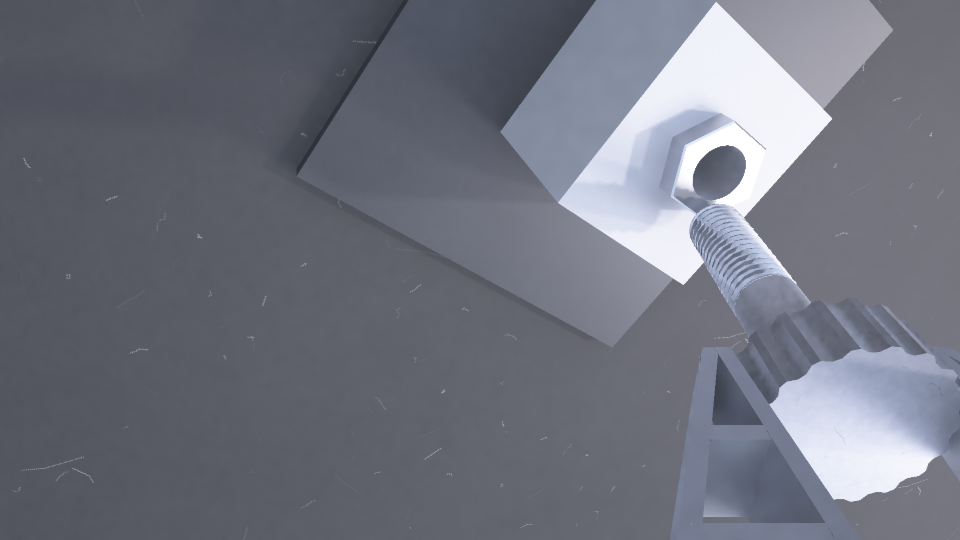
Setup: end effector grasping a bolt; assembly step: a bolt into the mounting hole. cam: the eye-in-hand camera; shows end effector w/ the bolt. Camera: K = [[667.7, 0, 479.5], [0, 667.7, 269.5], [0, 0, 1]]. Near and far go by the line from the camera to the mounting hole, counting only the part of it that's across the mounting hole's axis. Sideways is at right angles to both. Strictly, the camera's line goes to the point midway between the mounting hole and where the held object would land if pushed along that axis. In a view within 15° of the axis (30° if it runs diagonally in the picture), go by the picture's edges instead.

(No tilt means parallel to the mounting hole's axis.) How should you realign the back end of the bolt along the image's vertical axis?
Tilt it up
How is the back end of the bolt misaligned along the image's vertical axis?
Tilted down
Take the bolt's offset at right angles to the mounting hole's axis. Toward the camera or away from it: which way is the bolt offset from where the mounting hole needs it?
Away
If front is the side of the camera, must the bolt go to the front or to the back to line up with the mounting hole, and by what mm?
To the front, 7.1 mm.
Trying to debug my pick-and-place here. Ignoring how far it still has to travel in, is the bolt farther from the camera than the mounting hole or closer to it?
Farther
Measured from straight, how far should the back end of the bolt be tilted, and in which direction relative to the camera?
11°, away from the camera
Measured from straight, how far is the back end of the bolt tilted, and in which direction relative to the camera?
11°, toward the camera
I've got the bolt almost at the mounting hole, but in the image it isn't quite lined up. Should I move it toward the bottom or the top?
top
